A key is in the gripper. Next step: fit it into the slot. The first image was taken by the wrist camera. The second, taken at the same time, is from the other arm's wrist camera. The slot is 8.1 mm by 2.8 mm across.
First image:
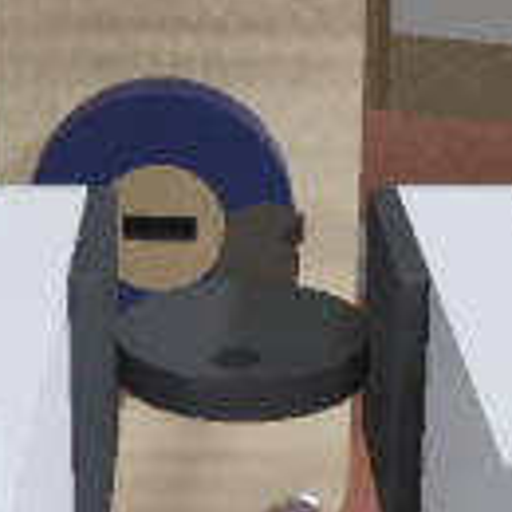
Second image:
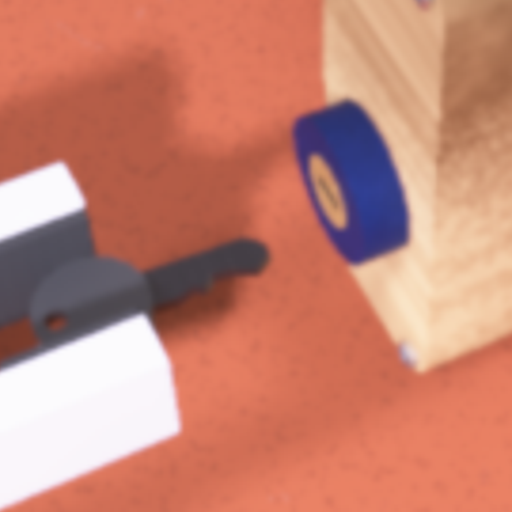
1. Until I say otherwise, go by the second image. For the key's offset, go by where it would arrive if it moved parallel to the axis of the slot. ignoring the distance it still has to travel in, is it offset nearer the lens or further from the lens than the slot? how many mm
nearer the lens, 11 mm

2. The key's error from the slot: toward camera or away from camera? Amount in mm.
Toward camera, 11 mm.

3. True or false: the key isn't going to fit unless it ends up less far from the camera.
False

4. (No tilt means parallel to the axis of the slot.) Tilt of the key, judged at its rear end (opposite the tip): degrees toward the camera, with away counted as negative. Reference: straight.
-7°

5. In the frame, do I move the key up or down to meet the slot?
up

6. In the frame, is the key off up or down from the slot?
down

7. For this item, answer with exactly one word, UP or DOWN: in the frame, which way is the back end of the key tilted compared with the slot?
UP
